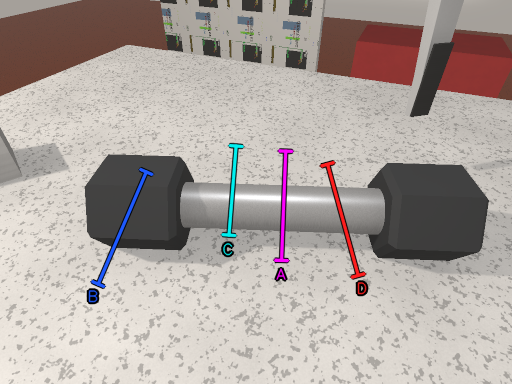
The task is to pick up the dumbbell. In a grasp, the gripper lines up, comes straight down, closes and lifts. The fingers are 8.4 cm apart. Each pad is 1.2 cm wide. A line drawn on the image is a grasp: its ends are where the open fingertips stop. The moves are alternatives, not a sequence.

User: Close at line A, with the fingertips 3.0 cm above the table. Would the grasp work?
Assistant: No

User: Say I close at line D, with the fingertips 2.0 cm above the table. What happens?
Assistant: It swings in the fingers, since they grip too far from its center of mass.
